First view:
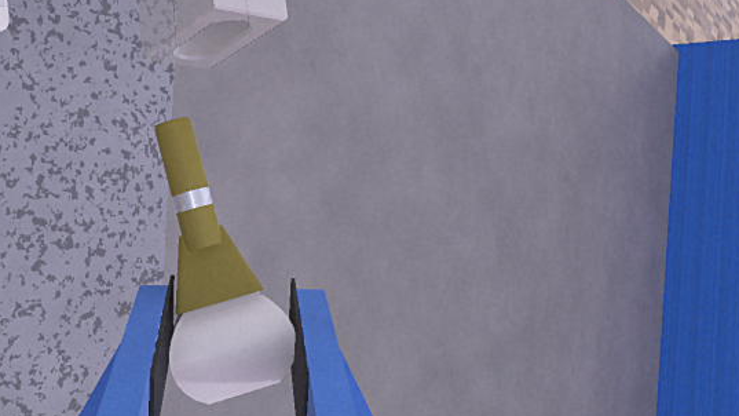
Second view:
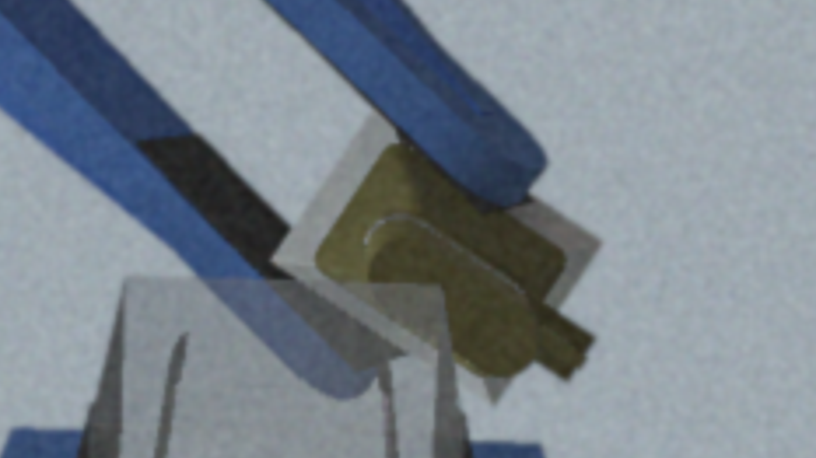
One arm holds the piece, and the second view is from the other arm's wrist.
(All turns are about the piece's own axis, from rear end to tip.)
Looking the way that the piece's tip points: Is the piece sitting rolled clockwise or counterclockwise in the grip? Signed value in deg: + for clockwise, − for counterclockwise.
+3
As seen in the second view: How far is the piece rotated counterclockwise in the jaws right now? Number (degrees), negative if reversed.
+3
